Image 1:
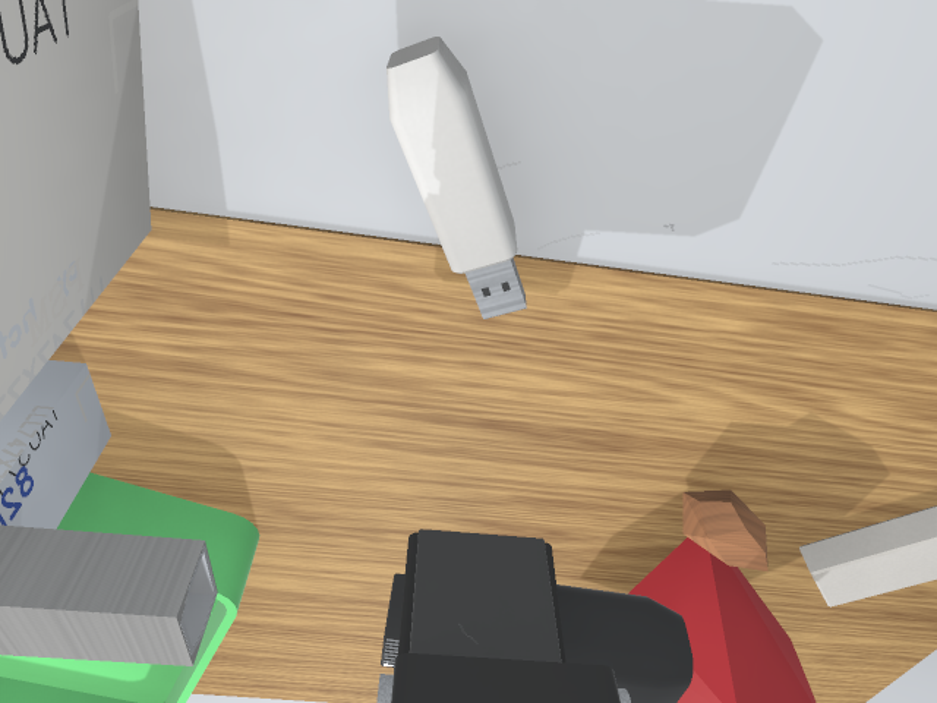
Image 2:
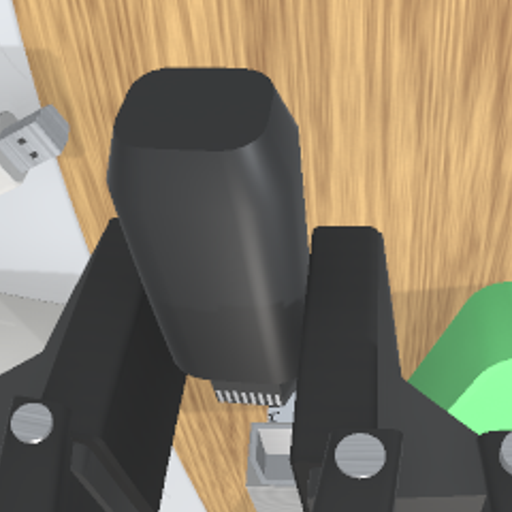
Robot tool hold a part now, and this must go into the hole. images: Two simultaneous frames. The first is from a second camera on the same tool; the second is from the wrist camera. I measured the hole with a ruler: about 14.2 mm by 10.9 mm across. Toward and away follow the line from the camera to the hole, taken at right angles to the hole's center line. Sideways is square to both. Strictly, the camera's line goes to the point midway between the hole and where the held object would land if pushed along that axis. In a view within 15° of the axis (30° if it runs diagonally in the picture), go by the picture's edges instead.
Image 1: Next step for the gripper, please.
Swing the part's tail end 3° up in the image, pivoting on its leading end. Roll it 2° counterclockwise, as seen from its tail end. Shift the part 1.0 mm up in the image and 3.2 mm farther from the camera. Then push it straight in.
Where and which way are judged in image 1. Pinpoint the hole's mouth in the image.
(199, 603)
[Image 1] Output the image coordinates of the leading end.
(386, 622)
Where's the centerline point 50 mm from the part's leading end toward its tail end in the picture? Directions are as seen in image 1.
(672, 659)
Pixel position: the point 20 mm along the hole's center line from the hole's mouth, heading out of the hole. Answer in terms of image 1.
(316, 611)
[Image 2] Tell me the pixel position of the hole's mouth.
(294, 454)
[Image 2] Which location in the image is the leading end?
(255, 374)
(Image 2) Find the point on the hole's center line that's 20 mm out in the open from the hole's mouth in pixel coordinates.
(281, 402)
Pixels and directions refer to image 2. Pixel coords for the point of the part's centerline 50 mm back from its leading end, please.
(194, 108)
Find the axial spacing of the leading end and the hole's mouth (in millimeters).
32.4 mm
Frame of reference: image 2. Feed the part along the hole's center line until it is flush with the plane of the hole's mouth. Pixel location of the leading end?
(280, 465)
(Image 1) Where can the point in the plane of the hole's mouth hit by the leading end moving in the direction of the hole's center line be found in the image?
(192, 609)
